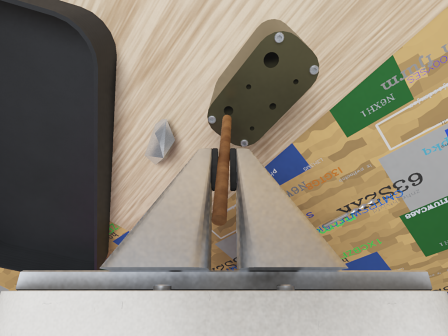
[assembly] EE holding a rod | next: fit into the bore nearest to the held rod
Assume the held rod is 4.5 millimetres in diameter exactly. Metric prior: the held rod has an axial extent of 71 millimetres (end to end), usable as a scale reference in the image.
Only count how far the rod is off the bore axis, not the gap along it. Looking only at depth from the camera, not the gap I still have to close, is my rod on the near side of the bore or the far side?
It's on the near side.
